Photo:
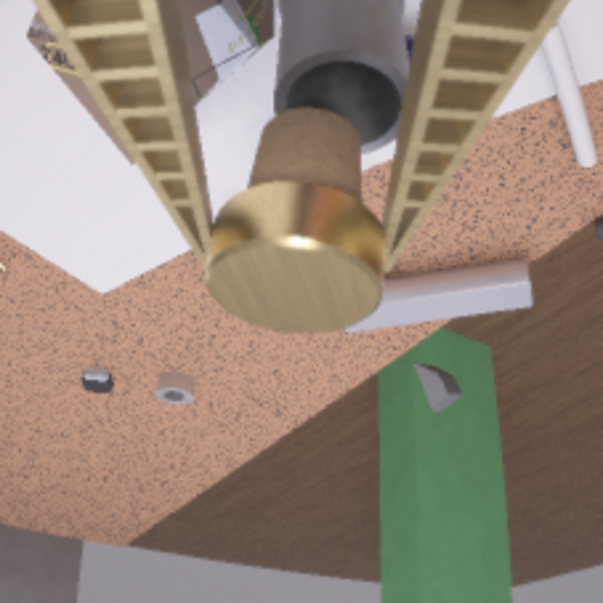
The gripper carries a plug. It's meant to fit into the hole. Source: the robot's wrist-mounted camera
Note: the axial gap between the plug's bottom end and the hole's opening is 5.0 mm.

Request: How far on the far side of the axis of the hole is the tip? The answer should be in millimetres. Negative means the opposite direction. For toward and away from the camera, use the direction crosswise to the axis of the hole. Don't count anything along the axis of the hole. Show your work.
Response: Tip at (310, 144), hole at (343, 106)
Gap along the axis ≈ 5.0 mm
Pushed straight in, it lands at (311, 129)
Its miss has a component of 23.1 px to the far side
Scale that way ≈ 3.41 px/mm
Offset = 23.1 / 3.41 = 6.8 mm
So: 6.8

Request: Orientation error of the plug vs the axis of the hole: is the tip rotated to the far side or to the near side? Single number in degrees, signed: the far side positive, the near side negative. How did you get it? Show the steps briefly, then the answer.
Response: Tip at (310, 144)
30 mm back along its center line: (297, 255)
If it were straight, that would be at (306, 249)
The difference has a component of 6.7 px to the far side
At about 3.23 px/mm, that's 6.7 / 3.23 = 2.1 mm
Its tail end leans asin(2.1 / 30) = 4° that way, so its tip points to the near side
So: -4

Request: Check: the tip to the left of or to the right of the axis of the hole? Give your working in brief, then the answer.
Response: Tip at (310, 144), hole at (343, 106)
Gap along the axis ≈ 5.0 mm
Pushed straight in, it lands at (311, 129)
Its miss has a component of 32.3 px left
Scale that way ≈ 4.58 px/mm
Offset = 32.3 / 4.58 = 7.1 mm
So: Left

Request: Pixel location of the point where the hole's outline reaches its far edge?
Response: (342, 147)

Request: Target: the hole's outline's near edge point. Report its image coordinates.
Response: (345, 60)

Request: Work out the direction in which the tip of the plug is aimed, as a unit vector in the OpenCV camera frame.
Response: [0.09, -0.92, 0.38]

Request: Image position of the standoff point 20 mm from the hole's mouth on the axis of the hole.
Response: (344, 169)

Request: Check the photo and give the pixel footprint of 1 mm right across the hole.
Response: 4.7

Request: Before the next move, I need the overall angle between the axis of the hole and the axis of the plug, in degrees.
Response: 5°
